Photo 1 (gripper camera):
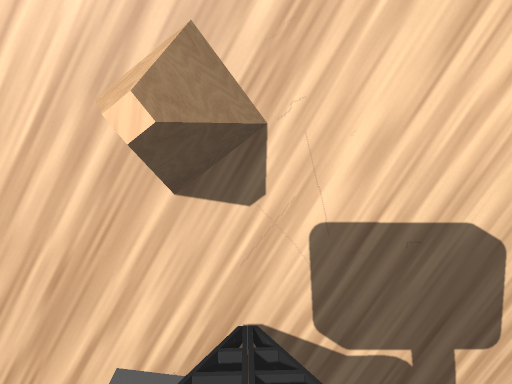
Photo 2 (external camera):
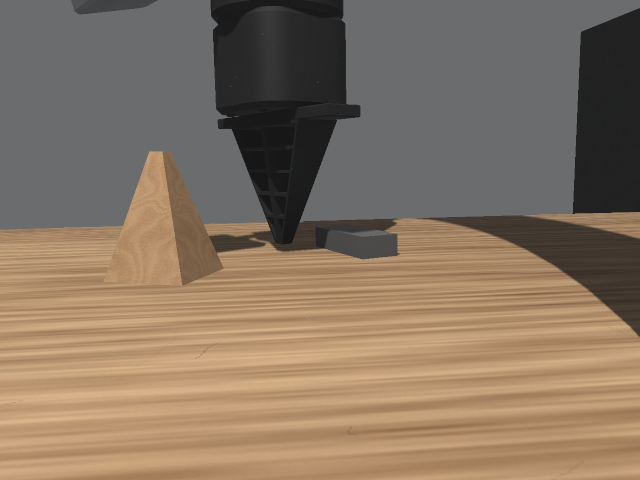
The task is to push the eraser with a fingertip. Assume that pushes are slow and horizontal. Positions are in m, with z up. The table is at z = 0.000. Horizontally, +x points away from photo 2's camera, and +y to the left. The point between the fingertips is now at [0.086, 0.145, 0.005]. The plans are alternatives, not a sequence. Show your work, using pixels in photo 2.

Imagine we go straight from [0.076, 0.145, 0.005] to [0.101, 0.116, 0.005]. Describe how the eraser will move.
Center of mass: [354, 240]
Path: [283, 245] to [334, 238]
Looking along the push, its line passes 0.020 m left of the center of mass.
Pushing on the left turns it clockwise.
Answer: It slides, and turns clockwise by about 25° (seen from above).

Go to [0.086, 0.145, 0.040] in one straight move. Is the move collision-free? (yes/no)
Path of the gripper's tip: [283, 243] to [282, 182]
Height above the table: 0.005 m to 0.040 m
Nothing is in the way.
Answer: yes

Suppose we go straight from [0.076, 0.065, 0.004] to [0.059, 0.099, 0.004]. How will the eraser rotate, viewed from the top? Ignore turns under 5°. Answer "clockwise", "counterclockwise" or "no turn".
Center of mass: [354, 240]
Path: [425, 244] to [367, 250]
Looking along the push, its line passes 0.025 m left of the center of mass.
Pushing on the left turns it clockwise.
Answer: clockwise

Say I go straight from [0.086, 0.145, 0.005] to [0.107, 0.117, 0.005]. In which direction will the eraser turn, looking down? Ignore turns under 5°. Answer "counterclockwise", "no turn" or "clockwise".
Center of mass: [354, 240]
Path: [283, 243] to [331, 237]
Looking along the push, its line passes 0.025 m left of the center of mass.
Pushing on the left turns it clockwise.
Answer: clockwise

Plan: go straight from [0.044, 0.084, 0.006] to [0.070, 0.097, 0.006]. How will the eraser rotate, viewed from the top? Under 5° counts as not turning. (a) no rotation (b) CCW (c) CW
Center of mass: [354, 240]
Path: [399, 251] to [369, 244]
The line of the push goes through the center of mass.
That leaves almost no lever to turn it.
Answer: a

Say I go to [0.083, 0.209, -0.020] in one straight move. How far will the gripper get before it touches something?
Path of the gripper's tip: [283, 243] to [174, 288]
Height above the table: 0.005 m to -0.020 m
After 0.015 m, a finger hits the table at [253, 252].
Answer: About 0.015 m
